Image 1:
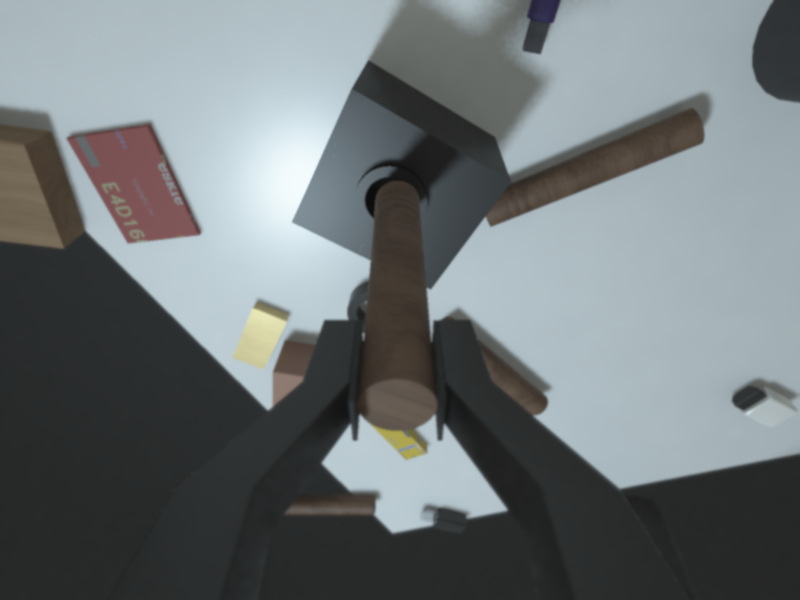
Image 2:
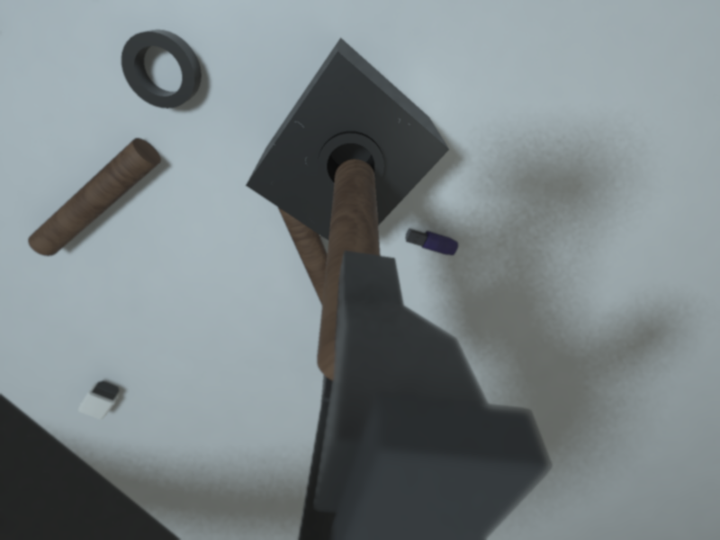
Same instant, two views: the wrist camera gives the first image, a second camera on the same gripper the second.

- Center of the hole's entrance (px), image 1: (390, 201)
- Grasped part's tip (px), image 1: (397, 201)
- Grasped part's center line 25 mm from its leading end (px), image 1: (397, 232)
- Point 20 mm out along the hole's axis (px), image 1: (387, 224)
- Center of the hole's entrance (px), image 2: (350, 167)
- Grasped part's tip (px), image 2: (354, 178)
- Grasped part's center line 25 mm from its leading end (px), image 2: (354, 205)
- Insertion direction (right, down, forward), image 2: [-0.01, -0.56, 0.83]
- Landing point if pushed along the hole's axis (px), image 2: (354, 174)
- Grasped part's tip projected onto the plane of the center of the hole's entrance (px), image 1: (398, 196)
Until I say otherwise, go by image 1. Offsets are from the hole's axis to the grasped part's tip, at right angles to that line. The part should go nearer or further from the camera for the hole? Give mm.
Further, 2.7 mm.
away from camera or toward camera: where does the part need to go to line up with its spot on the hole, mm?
away from camera, 2.7 mm
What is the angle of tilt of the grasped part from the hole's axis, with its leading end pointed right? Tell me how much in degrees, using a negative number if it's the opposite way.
-3
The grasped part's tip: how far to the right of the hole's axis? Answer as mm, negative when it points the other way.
2.7
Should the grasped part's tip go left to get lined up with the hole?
Yes
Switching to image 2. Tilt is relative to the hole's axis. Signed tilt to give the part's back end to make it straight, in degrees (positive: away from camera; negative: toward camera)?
-3°
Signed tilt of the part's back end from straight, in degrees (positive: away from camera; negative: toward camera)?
+3°
